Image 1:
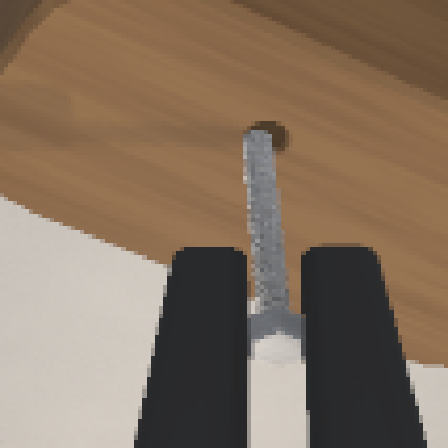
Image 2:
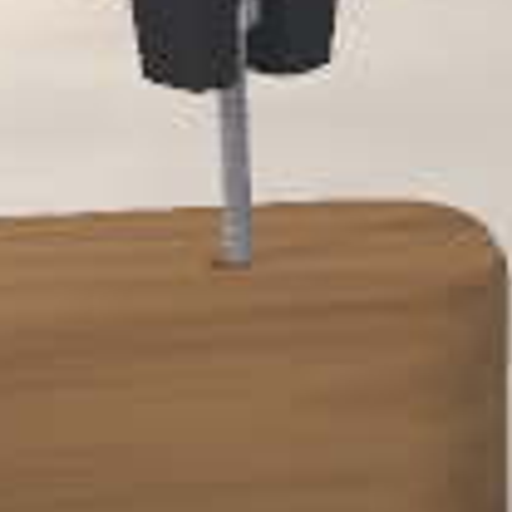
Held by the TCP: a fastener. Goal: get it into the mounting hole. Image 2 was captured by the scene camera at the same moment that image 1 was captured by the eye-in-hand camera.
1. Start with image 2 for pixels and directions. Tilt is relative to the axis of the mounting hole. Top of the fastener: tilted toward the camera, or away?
Toward

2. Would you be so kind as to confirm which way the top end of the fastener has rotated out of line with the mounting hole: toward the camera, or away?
Toward
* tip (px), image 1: (257, 139)
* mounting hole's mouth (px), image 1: (266, 138)
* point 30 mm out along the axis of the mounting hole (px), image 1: (272, 394)
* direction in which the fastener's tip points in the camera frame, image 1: [0.02, -0.64, 0.77]
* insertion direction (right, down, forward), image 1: [0.07, -0.68, 0.73]
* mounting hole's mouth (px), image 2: (230, 262)
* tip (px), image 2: (239, 258)
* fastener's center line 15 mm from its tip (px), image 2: (233, 112)
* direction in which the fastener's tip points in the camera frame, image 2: [0.06, 0.93, 0.37]
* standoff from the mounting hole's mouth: 0.3 mm
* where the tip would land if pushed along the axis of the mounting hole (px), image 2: (239, 261)
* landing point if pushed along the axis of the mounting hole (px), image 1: (257, 137)
